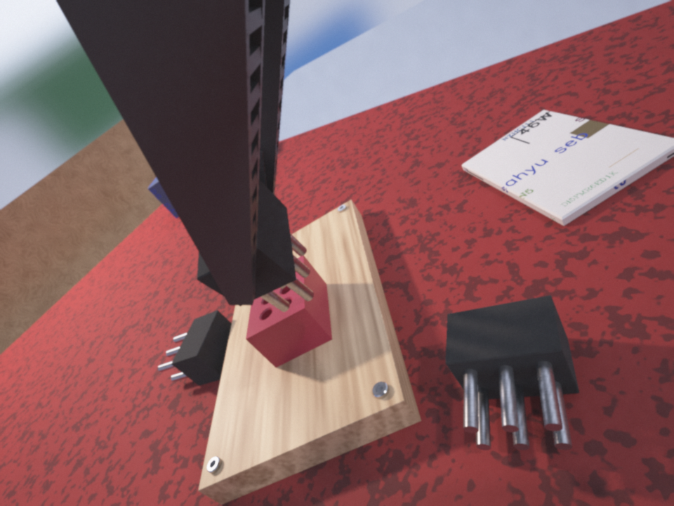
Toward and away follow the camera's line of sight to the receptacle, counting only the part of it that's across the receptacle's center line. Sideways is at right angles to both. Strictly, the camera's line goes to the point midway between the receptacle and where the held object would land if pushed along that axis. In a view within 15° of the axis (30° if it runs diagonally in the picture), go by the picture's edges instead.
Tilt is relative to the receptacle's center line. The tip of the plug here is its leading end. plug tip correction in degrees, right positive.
-8
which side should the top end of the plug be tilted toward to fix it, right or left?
right
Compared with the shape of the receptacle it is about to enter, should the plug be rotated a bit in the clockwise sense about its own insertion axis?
No
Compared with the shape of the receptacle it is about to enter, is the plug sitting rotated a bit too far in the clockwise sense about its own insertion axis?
Yes
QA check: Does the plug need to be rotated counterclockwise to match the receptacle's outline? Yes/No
Yes
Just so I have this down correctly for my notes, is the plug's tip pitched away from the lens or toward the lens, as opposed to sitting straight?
Away
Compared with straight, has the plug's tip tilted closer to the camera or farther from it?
Farther from the camera.
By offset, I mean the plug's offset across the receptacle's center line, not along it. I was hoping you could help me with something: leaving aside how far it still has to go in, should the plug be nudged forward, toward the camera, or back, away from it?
back
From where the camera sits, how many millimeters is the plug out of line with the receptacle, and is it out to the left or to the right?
7.4 mm, to the right
